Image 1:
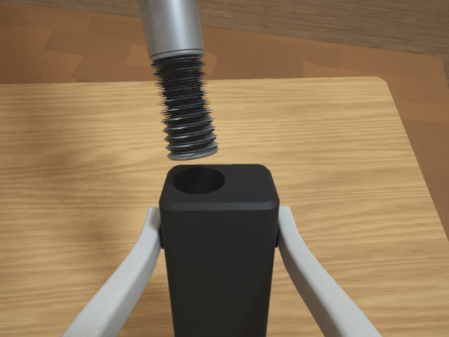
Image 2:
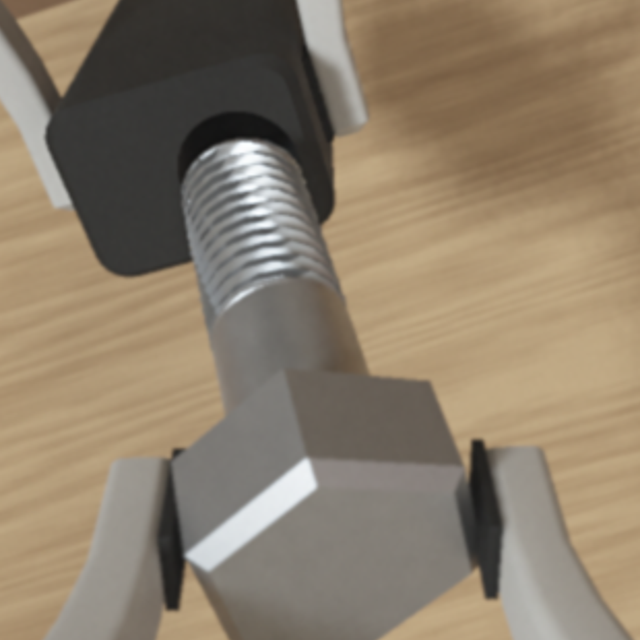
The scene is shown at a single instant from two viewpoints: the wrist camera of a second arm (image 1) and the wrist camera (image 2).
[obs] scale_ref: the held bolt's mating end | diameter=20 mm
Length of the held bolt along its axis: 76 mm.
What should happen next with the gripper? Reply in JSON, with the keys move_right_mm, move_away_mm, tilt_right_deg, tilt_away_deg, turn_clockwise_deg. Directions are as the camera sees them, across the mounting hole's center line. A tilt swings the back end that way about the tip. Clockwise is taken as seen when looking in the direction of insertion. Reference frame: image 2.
{"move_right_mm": -0.8, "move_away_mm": 1.9, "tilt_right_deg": -13, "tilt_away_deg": -9, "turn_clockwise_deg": 0}
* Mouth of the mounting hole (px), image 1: (199, 179)
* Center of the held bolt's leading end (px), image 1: (193, 154)
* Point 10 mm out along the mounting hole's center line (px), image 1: (198, 157)
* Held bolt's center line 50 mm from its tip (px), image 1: (169, 10)
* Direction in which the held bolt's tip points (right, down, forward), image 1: [0.14, 0.96, 0.24]
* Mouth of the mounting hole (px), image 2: (239, 169)
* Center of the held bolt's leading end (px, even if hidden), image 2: (241, 188)
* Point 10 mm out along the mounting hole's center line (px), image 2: (235, 193)
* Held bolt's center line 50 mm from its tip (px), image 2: (302, 409)
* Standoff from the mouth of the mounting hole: 11.9 mm
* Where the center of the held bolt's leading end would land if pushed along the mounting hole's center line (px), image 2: (245, 160)
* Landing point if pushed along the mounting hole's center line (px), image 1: (194, 181)
